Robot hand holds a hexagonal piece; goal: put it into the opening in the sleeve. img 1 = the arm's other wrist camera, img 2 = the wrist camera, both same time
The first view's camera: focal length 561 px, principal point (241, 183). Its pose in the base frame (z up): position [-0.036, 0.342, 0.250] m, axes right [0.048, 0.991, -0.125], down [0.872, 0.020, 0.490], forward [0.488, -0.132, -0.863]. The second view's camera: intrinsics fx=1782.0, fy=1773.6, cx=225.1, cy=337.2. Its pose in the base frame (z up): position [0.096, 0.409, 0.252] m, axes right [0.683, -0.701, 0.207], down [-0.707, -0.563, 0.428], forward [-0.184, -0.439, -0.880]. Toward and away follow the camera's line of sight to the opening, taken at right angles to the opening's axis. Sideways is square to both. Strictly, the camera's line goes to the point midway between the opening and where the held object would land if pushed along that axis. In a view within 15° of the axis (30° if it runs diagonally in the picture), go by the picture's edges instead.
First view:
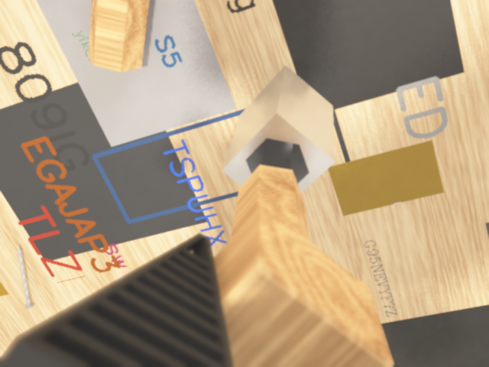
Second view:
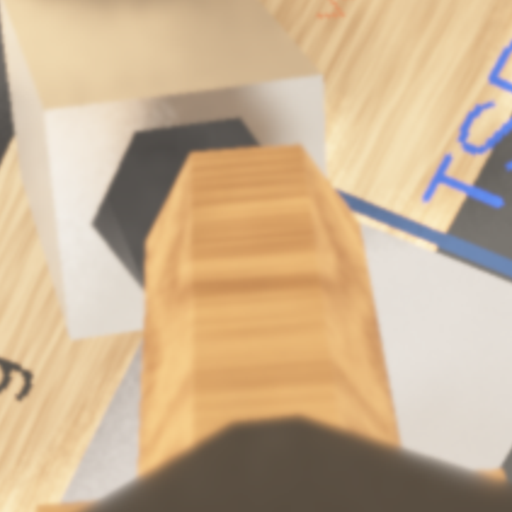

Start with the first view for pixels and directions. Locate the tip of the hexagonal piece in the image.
(271, 194)
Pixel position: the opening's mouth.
(277, 166)
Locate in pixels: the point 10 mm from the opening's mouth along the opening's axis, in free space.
(275, 178)
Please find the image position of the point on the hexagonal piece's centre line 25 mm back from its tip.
(271, 219)
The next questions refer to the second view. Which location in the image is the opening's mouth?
(194, 209)
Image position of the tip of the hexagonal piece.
(253, 232)
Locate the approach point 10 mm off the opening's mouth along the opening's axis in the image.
(211, 241)
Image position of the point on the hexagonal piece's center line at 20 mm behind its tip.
(259, 320)
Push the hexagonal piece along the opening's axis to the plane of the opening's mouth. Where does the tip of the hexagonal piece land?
(228, 189)
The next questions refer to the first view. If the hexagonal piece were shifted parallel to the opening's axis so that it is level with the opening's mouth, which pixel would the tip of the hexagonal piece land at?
(273, 176)
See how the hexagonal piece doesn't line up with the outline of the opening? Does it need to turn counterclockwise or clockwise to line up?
clockwise
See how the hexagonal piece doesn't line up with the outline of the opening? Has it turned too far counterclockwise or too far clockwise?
counterclockwise
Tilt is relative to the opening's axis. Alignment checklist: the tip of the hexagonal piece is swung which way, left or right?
left
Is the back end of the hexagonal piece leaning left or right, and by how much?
Right, 3°
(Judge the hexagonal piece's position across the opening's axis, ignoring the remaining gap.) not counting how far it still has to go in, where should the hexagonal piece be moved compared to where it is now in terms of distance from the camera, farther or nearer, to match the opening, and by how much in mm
nearer, 5 mm
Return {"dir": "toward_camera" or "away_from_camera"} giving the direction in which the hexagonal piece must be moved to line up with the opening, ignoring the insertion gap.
{"dir": "toward_camera"}
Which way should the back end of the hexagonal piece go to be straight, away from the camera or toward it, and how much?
Away from the camera, 11 degrees.
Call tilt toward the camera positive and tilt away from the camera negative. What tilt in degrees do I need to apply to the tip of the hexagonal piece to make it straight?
+11°
